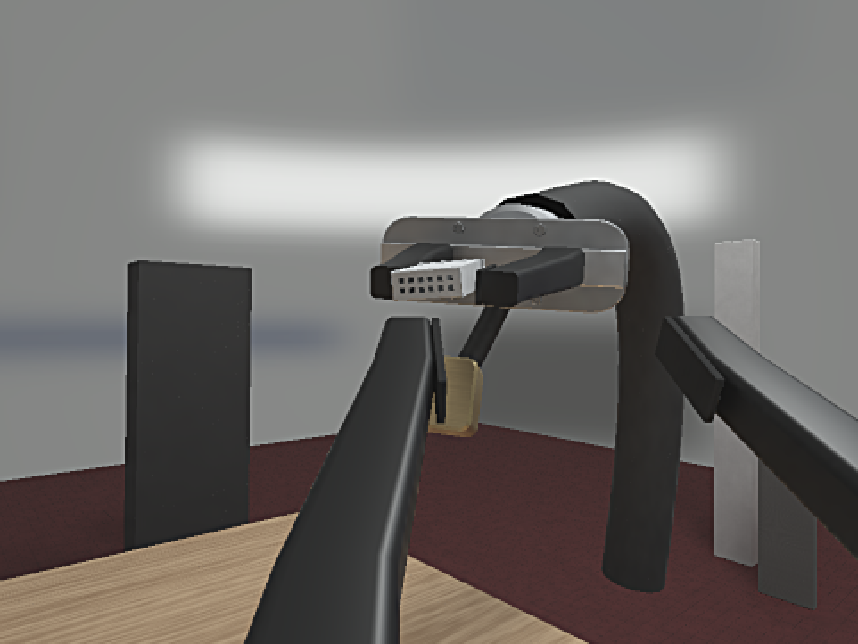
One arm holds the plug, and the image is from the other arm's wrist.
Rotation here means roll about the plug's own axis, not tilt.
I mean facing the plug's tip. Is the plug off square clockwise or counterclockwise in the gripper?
Counterclockwise

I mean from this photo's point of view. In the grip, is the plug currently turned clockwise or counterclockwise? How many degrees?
Counterclockwise, 7 degrees
